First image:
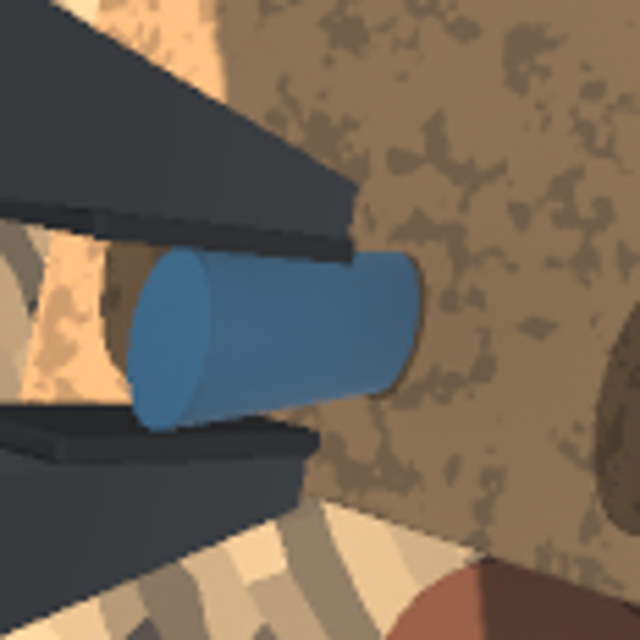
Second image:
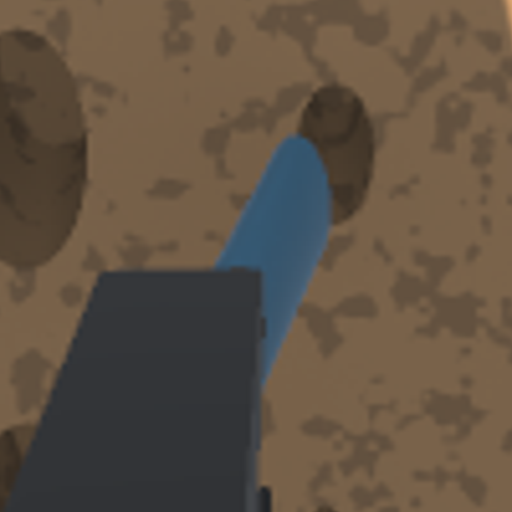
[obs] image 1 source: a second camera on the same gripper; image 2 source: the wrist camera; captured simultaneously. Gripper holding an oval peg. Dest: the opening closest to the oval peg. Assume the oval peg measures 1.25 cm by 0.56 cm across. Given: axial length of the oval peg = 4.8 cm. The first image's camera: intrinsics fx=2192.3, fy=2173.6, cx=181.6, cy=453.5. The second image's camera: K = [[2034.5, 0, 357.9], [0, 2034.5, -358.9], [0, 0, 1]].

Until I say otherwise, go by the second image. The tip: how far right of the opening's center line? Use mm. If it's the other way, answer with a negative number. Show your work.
Tip at (298,203), opening at (334,157)
Gap along the axis ≈ 5.9 mm
Pushed straight in, it lands at (299,166)
Its miss has a component of 33.9 px left
Scale that way ≈ 11.6 px/mm
Offset = 33.9 / 11.6 = 2.9 mm
So: -2.9
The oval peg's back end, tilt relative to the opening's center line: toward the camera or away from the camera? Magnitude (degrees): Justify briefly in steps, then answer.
Tip at (298,203)
10 mm back along its center line: (267,267)
If it were straight, that would be at (294,270)
The difference has a component of 0.0 px away from the camera
At about 11.2 px/mm, that's 0.0 / 11.2 = 0.0 mm
Its back end leans asin(0.0 / 10) = 0° that way
So: 0°
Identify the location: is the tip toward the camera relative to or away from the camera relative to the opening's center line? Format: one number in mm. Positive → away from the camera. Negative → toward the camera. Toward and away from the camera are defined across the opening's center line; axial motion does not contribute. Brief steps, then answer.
The second image: tip at (298,203), opening at (334,157)
The first image: tip at (385,322), opening at (388,327)
Let g be the gap along the axis, d the offset away from the second image's camera, and s the offset to the right in the second image
s ≈ -2.9 mm
In the second image it looks 3.8 mm out along the axis: 0.49 g + 0.87 d + 0.01 s = 3.8
In the first image it looks 0.3 mm out along the axis: 0.49 g - 0.17 d + 0.85 s = 0.3
Solving: g = 6.0 mm, d = 1.0 mm
So: +1.0
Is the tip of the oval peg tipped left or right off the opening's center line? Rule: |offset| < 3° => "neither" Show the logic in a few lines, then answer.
Tip at (298,203)
10 mm back along its center line: (267,267)
If it were straight, that would be at (294,270)
The difference has a component of 28.0 px left
At about 12.69 px/mm, that's 28.0 / 12.69 = 2.2 mm
Its back end leans asin(2.2 / 10) = 13° that way, so its tip points right
So: right
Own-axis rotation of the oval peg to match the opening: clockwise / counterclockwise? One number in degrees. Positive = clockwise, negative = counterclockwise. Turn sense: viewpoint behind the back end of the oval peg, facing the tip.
+2
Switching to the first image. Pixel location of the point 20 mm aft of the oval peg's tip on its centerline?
(308,328)
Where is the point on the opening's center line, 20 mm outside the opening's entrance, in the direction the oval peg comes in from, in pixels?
(267,320)
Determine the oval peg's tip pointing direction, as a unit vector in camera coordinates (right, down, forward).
[0.38, -0.08, 0.92]
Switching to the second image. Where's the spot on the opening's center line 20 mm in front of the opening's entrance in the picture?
(332,289)
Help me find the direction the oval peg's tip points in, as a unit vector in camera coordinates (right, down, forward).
[0.22, -0.25, 0.94]
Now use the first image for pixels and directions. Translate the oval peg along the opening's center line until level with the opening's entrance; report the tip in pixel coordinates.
(418,324)
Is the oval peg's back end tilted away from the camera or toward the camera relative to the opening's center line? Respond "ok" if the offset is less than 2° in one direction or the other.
toward
